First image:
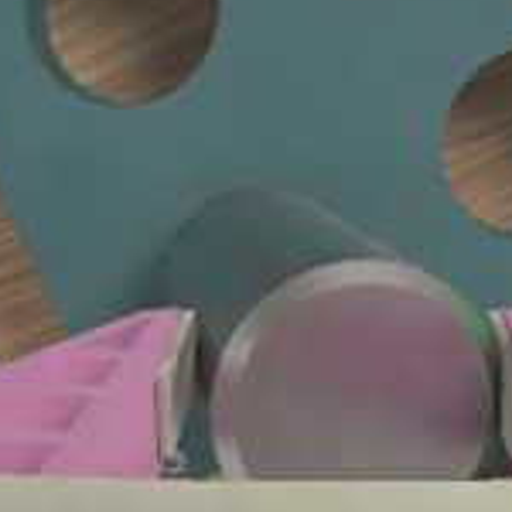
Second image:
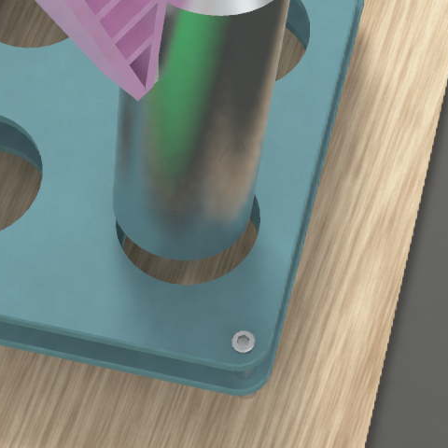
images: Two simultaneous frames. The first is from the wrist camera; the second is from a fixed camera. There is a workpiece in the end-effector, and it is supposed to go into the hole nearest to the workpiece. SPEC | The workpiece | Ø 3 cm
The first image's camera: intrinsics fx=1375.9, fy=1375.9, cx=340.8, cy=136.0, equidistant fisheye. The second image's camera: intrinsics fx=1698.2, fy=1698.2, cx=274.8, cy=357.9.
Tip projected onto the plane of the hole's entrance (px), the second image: (182, 215)
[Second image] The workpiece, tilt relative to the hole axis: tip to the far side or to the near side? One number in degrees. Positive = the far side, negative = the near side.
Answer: -7
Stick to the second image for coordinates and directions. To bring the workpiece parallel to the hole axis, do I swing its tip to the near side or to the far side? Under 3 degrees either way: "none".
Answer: Far side
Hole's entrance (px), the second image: (187, 218)
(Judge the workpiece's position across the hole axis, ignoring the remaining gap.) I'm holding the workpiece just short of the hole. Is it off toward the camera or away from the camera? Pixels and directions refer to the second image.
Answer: It's off away from the camera.
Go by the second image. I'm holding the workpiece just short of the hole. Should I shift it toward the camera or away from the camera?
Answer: I should shift it toward the camera.
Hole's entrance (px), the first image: (261, 286)
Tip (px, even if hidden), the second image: (181, 207)
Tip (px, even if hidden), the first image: (258, 282)
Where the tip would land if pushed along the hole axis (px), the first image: (260, 278)
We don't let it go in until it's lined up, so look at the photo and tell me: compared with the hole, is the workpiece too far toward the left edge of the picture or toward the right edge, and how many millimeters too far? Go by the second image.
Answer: Toward the left edge, 1.0 mm
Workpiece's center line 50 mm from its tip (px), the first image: (313, 349)
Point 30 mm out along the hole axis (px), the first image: (248, 322)
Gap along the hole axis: 3.9 mm
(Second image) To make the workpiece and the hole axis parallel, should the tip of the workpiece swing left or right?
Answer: Right
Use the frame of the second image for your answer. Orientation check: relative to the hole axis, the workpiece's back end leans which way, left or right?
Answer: Right
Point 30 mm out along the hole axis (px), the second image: (179, 151)
